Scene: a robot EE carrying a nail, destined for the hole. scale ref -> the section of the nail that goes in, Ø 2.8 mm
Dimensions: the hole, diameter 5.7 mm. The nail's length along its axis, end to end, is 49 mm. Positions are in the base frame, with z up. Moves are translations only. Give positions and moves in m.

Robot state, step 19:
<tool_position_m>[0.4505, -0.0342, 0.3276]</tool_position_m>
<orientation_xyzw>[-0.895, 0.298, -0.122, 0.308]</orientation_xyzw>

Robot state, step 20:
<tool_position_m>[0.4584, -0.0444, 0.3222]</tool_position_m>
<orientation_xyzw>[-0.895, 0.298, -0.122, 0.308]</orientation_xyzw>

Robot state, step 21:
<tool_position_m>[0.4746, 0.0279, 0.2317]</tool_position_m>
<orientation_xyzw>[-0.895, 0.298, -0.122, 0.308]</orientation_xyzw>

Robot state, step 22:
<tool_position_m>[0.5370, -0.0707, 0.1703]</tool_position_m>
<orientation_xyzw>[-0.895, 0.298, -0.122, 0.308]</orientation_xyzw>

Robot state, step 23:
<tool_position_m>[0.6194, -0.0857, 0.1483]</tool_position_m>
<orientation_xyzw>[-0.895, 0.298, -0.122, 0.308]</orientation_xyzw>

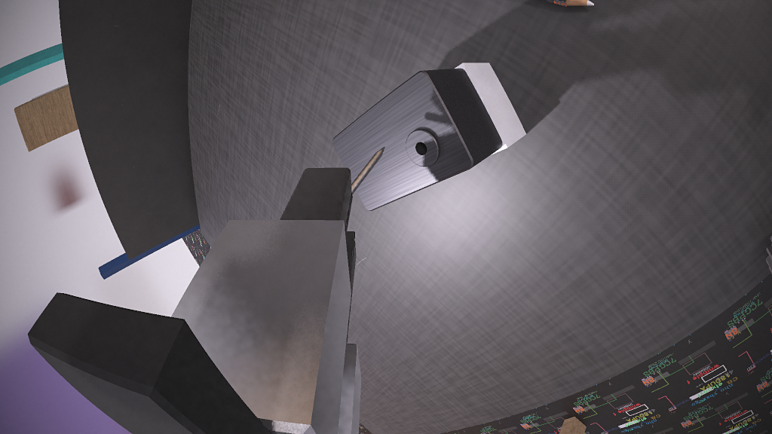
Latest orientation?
[-0.895, 0.298, -0.122, 0.308]

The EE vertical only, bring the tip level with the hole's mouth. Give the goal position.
[0.6194, -0.0857, 0.1336]

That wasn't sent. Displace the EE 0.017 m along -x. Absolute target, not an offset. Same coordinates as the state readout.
[0.6024, -0.0857, 0.1483]
